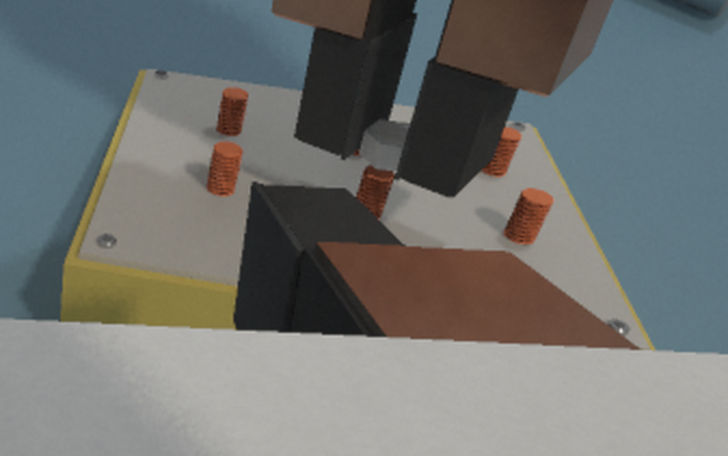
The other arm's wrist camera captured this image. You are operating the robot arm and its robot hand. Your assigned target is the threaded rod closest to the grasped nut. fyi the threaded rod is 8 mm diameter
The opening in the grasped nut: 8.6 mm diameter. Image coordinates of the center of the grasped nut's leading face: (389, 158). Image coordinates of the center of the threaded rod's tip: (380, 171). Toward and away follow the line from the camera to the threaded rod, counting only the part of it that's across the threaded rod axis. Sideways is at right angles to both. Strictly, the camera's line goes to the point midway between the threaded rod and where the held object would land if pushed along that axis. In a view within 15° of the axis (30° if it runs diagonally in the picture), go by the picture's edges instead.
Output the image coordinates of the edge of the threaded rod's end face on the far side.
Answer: (382, 165)
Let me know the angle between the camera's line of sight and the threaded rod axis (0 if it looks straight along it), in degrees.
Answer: 65°
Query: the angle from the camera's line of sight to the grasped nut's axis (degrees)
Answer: 62°
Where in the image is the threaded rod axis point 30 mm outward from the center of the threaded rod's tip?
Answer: (417, 57)
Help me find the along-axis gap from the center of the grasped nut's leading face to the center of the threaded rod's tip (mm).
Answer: 5.0 mm
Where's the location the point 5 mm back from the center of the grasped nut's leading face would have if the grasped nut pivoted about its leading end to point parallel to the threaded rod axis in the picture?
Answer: (395, 139)
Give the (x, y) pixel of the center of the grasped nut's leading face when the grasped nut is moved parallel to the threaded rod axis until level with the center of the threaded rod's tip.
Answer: (383, 175)
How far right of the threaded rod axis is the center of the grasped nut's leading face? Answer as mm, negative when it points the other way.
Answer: 1.1
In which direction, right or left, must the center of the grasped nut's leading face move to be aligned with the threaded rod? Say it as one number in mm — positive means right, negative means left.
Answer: -1.1
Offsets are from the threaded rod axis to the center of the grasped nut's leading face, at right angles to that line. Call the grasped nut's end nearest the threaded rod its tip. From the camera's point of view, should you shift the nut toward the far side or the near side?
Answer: The far side
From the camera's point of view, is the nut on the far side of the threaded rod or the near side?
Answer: The near side
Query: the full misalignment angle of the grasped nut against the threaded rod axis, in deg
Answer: 4°
